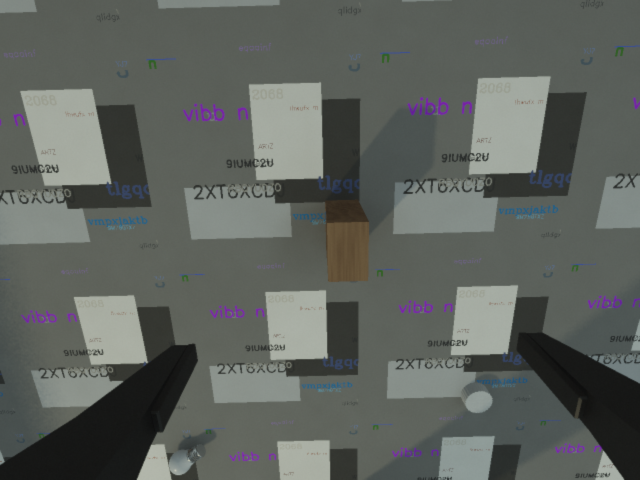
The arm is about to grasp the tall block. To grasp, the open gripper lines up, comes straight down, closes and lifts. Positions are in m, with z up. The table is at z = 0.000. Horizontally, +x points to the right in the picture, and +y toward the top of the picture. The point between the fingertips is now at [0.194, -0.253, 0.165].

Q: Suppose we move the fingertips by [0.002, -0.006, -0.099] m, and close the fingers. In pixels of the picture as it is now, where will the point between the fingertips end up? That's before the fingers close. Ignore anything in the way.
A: [343, 254]

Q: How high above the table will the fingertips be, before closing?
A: 0.066 m

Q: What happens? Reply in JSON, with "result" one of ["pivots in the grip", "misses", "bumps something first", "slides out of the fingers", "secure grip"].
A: {"result": "misses"}

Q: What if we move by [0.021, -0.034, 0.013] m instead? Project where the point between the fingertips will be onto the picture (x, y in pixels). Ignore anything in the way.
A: [423, 462]

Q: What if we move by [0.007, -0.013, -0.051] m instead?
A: [359, 306]

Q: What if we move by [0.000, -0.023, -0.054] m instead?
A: [343, 322]

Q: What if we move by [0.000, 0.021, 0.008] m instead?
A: [361, 298]

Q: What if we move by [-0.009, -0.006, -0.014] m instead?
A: [328, 337]

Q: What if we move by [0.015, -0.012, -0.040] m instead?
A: [380, 317]

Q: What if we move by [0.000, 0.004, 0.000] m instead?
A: [357, 334]
